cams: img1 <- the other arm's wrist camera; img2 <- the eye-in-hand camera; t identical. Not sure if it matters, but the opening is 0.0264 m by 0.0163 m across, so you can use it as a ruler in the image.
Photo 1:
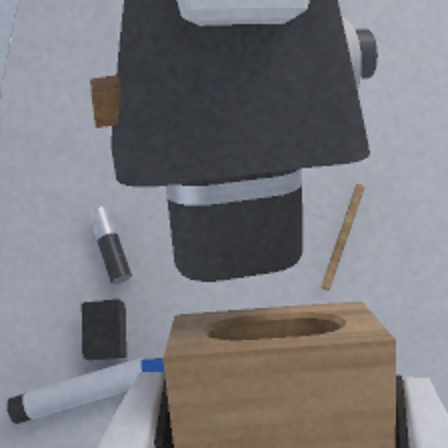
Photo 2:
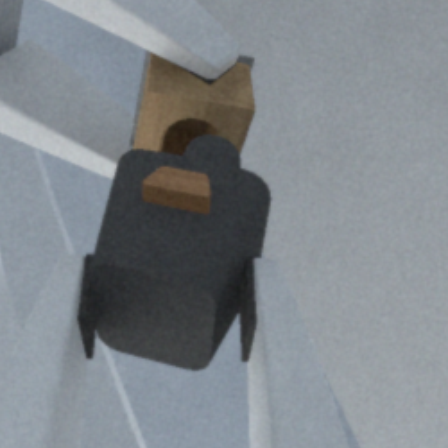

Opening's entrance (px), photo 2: x=188, y=154
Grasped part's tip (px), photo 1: x=239, y=261
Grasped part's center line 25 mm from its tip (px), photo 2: x=189, y=228
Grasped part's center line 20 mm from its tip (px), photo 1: x=233, y=165
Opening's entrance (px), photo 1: x=274, y=325
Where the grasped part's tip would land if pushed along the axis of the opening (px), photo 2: x=212, y=143
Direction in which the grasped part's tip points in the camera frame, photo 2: [0.29, -0.75, 0.60]

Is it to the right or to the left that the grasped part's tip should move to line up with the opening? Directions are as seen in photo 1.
Right

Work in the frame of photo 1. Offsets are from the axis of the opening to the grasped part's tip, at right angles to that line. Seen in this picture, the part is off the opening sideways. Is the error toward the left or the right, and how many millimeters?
Toward the left, 6.1 mm

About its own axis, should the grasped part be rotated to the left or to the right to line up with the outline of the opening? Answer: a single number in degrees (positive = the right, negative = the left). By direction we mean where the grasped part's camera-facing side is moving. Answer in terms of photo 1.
-10
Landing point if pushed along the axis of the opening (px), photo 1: x=243, y=319

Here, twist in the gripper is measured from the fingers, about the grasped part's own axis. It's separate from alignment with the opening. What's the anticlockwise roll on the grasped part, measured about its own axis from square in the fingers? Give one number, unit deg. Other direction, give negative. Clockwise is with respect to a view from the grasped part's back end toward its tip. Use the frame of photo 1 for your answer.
0
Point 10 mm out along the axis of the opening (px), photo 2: x=187, y=176

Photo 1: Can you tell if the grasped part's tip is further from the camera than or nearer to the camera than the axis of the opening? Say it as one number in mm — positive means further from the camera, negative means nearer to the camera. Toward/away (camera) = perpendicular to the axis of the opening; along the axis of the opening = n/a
6.0

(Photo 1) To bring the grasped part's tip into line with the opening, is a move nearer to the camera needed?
Yes
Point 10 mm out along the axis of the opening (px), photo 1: x=271, y=275
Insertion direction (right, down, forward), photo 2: [0.02, -0.82, 0.58]
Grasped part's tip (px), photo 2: x=213, y=170

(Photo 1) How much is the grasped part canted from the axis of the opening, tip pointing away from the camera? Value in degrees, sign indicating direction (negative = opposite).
16

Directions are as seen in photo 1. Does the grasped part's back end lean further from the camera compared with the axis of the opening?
No

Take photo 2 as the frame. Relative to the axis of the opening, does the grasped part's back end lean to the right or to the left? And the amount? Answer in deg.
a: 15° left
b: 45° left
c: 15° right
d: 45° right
a

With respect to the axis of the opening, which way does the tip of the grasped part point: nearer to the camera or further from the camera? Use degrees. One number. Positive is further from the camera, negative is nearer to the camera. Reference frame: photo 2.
4
